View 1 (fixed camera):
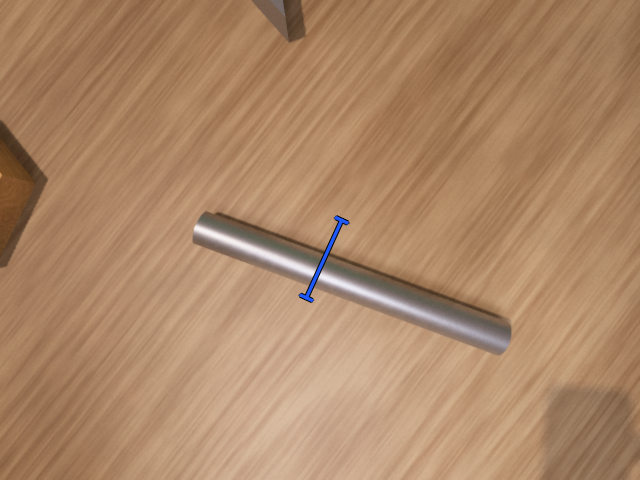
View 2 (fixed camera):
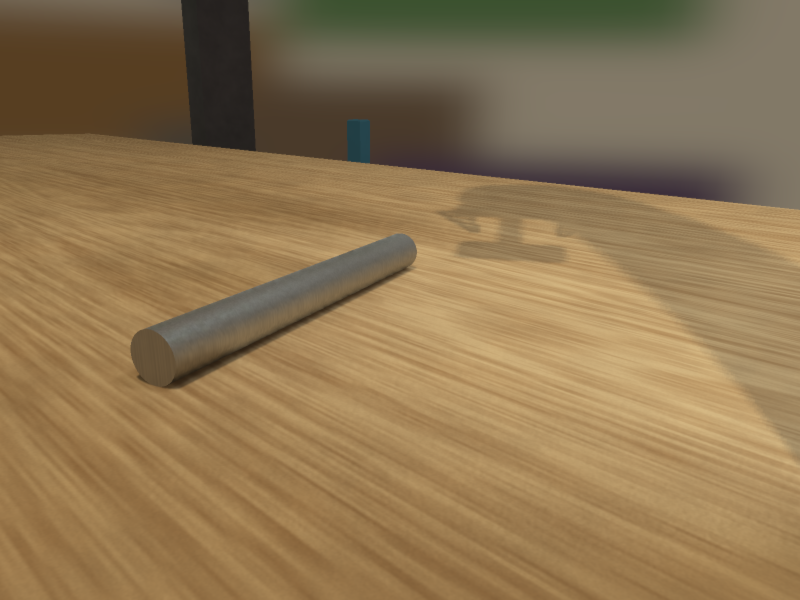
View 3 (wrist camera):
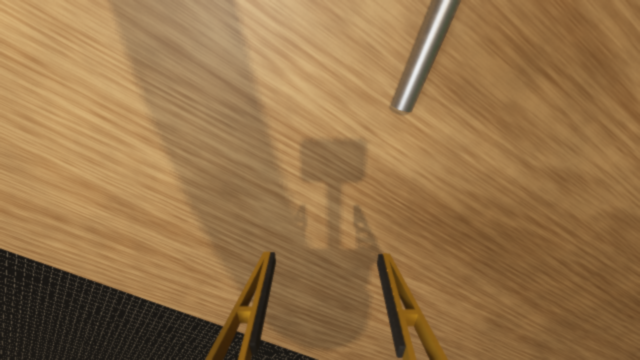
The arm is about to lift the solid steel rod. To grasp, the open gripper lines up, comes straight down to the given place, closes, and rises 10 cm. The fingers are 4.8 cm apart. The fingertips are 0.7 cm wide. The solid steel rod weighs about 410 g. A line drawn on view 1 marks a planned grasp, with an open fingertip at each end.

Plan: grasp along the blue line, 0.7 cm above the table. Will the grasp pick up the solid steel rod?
Yes

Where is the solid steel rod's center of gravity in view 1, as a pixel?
[350, 282]
